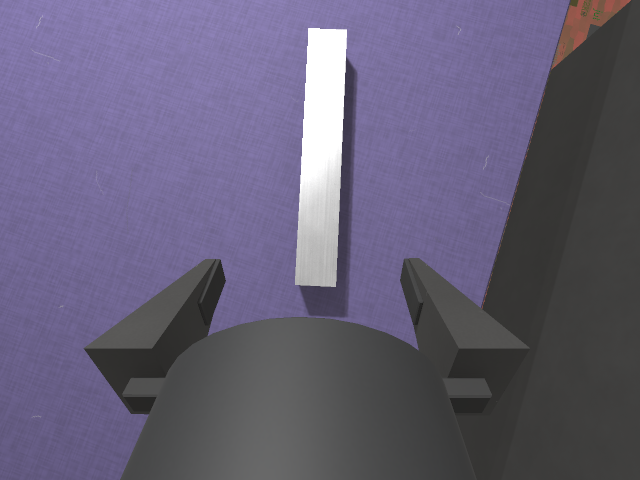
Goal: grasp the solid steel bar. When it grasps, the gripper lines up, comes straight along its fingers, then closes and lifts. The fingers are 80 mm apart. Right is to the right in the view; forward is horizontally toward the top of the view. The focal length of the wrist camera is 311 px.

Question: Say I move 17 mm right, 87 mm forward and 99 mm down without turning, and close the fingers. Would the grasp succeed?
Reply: Yes.
